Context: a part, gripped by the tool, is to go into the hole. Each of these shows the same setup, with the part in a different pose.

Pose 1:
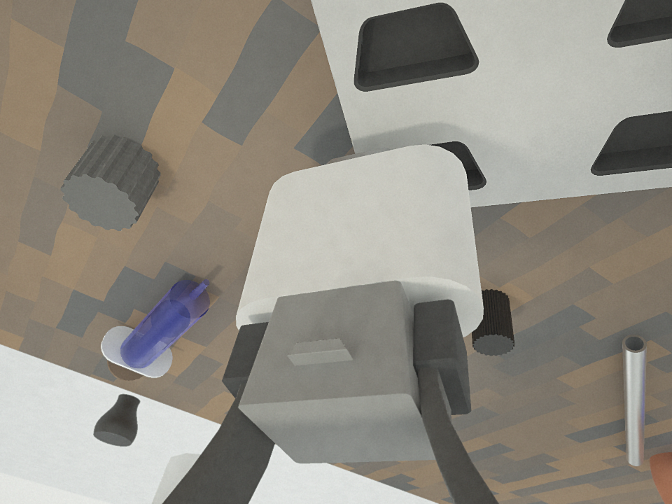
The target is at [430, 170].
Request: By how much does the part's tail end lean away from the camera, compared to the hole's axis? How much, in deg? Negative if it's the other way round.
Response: 0
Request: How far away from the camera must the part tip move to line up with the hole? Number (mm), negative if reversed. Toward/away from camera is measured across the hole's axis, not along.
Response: +1.4
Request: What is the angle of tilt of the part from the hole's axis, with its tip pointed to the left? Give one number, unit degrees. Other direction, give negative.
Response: +2
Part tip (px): [365, 174]
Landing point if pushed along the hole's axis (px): [366, 164]

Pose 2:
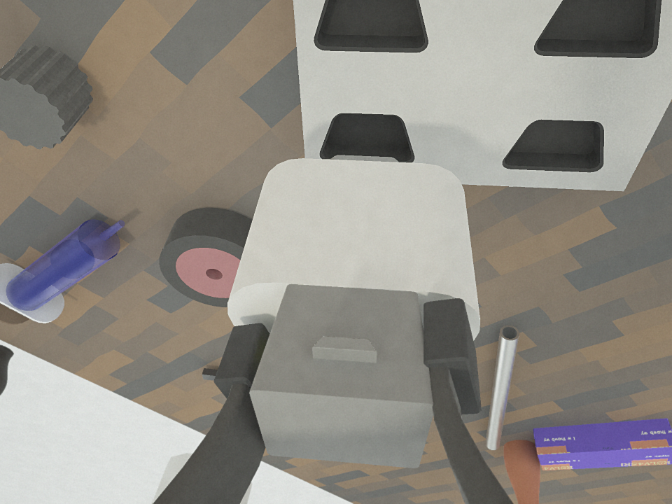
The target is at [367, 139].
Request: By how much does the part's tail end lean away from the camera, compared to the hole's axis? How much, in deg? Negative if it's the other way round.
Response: 0
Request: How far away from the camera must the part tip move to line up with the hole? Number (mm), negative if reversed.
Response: 0.0
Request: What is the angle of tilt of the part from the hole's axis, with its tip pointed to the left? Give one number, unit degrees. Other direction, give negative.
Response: 0
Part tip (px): [363, 178]
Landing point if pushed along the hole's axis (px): [367, 139]

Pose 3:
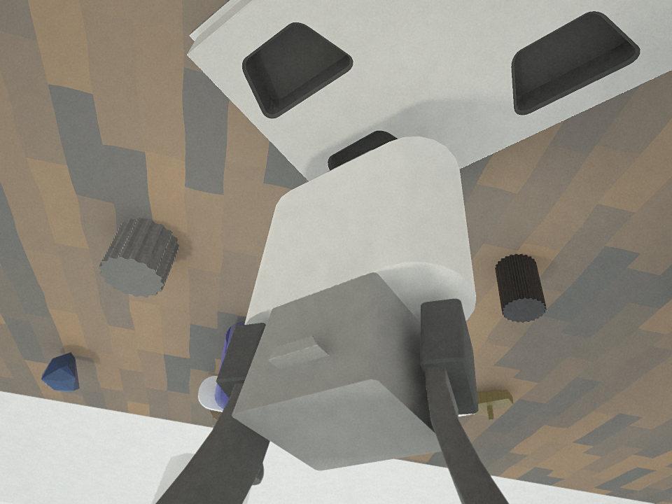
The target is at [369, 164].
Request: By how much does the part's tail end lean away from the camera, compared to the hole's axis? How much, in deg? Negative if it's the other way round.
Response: -2
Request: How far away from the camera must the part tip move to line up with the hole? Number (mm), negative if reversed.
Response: +2.2
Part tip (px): [363, 180]
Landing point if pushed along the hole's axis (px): [365, 158]

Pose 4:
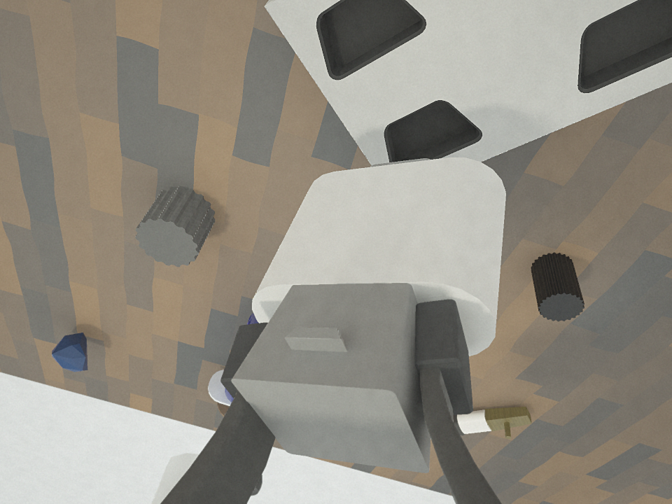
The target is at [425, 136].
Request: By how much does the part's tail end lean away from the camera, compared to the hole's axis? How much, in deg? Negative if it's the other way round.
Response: +2
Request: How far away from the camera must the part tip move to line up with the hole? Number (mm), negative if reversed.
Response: -3.9
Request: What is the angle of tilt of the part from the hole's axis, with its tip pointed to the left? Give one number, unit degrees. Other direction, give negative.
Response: -7
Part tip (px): [405, 183]
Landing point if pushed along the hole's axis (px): [408, 146]

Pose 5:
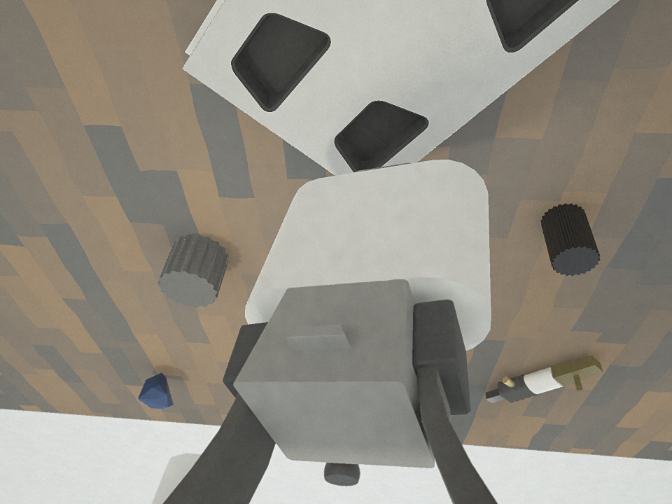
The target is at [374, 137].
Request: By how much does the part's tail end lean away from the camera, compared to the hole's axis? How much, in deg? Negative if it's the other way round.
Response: -5
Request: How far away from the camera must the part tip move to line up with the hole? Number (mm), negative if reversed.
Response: -5.5
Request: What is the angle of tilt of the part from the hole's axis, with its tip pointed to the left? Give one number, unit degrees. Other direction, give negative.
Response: -6
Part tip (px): [388, 189]
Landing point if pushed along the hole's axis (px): [390, 152]

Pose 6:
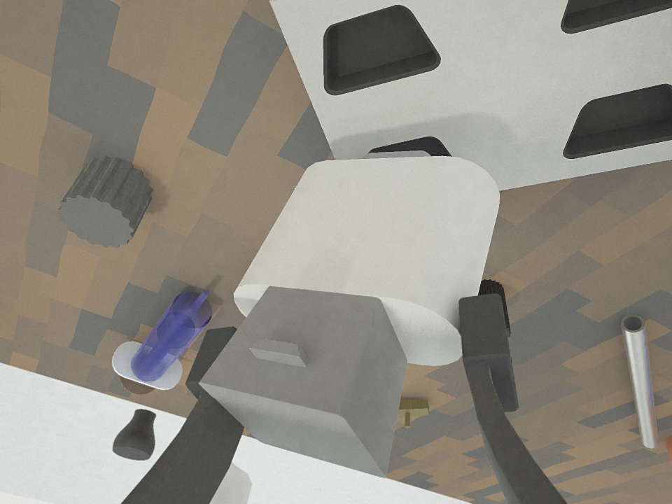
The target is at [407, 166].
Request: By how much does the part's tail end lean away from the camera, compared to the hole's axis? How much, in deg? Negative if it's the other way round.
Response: +3
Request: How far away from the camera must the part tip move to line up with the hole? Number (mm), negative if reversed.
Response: +5.9
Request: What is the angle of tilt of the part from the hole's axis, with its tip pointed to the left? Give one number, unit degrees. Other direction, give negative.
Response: -16
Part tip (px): [401, 173]
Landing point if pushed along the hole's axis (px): [402, 151]

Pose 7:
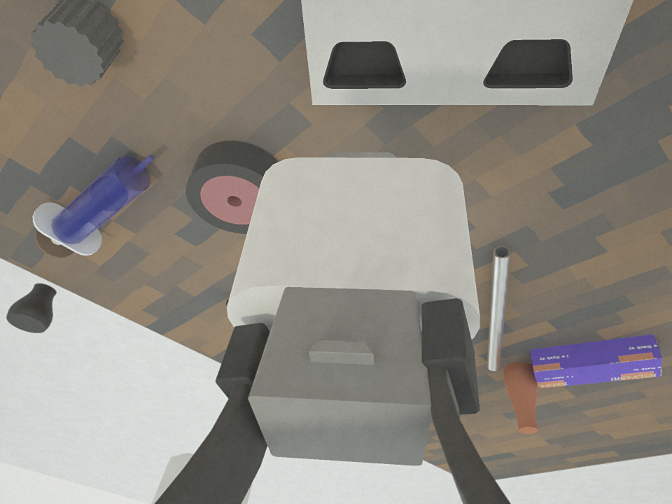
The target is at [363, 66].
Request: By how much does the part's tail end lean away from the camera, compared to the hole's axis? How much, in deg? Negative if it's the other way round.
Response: -2
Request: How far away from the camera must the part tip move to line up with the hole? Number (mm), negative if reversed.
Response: +0.3
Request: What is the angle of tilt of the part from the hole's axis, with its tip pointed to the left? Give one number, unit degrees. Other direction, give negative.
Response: 0
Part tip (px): [361, 174]
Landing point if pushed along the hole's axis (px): [370, 65]

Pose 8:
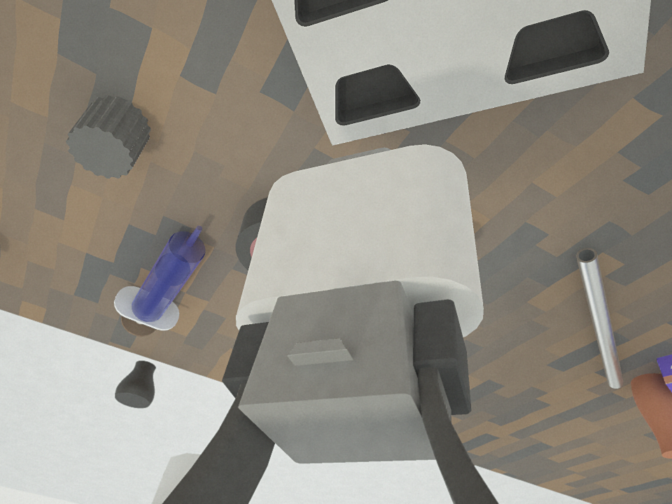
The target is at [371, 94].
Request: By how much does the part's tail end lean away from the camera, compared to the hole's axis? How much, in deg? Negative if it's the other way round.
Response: 0
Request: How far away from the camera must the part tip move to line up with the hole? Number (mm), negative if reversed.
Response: 0.0
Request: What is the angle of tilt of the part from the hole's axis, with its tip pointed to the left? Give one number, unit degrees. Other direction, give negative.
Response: 0
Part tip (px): [365, 174]
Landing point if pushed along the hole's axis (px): [371, 94]
